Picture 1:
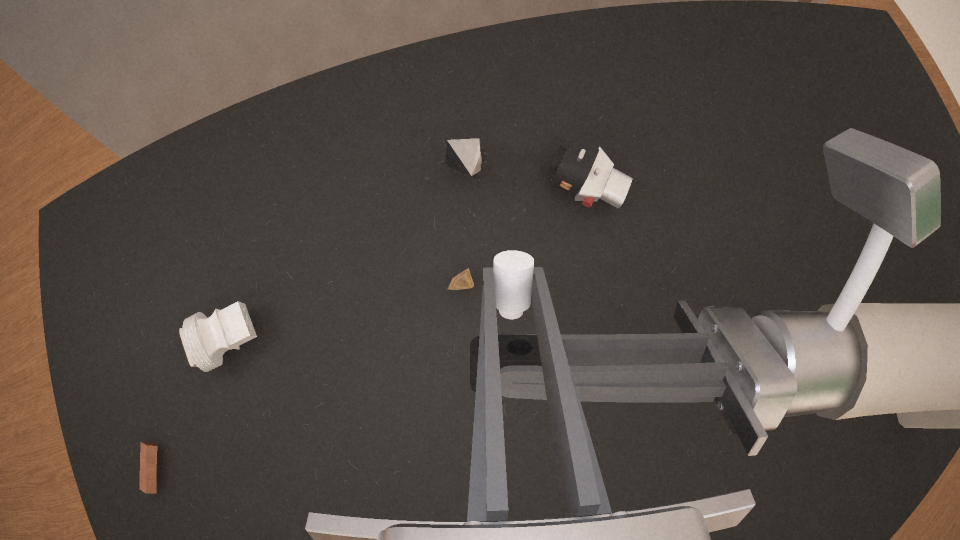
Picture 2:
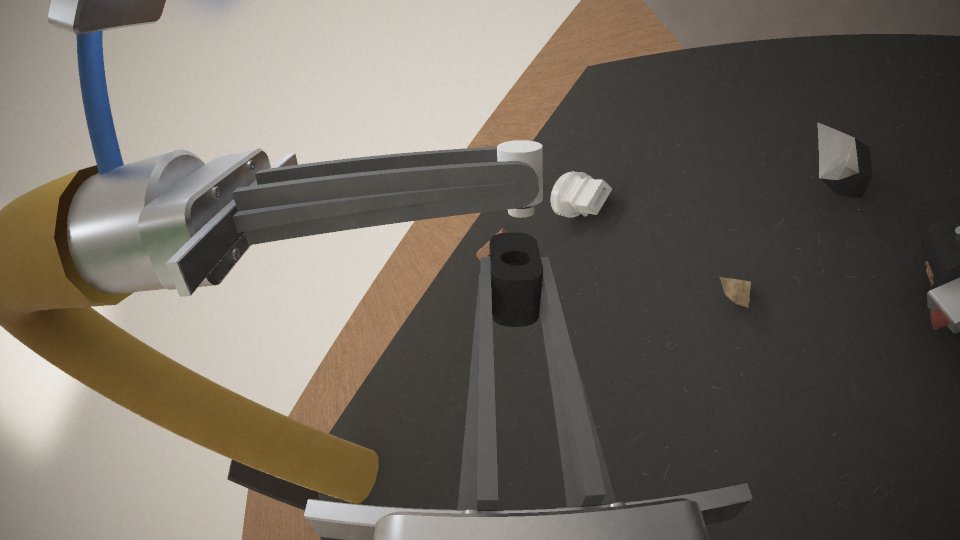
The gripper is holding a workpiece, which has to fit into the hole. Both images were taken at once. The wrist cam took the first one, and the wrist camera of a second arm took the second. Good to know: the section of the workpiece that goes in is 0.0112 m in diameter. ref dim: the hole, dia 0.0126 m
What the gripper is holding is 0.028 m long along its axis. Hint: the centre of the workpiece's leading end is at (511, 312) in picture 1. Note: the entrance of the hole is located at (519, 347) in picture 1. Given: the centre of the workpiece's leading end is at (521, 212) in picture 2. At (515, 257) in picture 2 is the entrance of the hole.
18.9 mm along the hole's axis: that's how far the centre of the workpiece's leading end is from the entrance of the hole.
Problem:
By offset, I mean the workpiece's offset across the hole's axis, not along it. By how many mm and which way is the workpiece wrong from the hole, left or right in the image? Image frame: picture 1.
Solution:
4.9 mm left
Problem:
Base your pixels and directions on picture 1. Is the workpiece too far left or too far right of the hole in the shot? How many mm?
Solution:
Left, 4.9 mm
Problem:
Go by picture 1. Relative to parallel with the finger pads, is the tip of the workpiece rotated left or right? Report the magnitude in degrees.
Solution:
left, 1°
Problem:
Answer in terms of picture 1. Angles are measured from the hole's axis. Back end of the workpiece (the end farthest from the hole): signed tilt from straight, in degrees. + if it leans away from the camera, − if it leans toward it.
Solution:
-4°
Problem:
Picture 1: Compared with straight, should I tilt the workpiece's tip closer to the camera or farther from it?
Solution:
Closer to the camera.
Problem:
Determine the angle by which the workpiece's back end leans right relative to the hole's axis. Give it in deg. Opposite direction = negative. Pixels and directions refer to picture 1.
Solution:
0
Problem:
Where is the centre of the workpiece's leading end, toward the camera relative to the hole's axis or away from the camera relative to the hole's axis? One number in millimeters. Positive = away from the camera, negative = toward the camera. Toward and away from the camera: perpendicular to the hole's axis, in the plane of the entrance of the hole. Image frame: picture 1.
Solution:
1.7
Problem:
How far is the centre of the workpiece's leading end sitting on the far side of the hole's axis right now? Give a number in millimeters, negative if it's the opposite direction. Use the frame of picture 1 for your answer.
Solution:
1.7
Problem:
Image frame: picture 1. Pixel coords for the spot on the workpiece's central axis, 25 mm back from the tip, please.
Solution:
(513, 266)
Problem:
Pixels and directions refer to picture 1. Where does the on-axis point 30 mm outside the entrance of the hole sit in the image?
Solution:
(522, 294)
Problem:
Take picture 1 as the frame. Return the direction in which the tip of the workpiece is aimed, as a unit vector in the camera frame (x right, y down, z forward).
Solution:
[-0.01, 0.85, 0.52]
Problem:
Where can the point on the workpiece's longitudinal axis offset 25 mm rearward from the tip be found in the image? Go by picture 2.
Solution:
(519, 153)
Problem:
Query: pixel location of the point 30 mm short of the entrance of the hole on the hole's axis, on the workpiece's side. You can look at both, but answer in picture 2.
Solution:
(518, 191)
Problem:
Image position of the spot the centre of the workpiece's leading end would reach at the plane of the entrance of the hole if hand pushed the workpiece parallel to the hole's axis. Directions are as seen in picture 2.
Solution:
(519, 252)
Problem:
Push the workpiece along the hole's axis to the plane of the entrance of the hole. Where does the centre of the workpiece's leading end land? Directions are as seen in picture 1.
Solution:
(509, 344)
